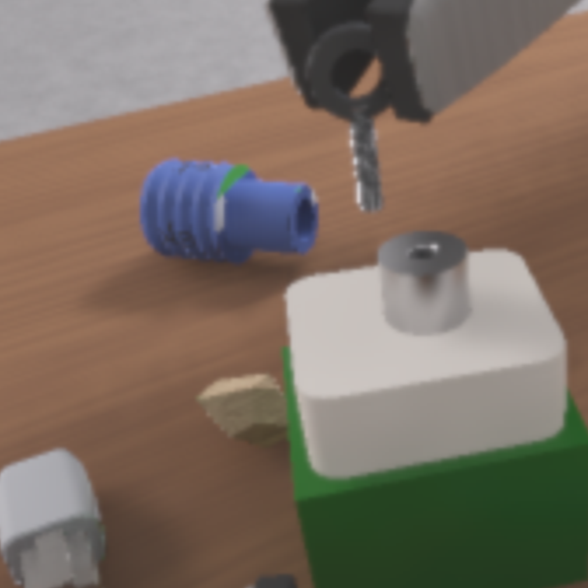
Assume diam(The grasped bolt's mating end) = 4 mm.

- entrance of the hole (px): [422, 252]
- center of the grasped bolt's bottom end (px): [371, 207]
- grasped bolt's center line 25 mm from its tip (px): [353, 54]
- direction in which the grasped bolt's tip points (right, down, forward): [0.02, 0.83, 0.56]
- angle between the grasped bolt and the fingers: 73 degrees
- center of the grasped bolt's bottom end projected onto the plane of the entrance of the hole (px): [378, 262]
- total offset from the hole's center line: 0.79 cm
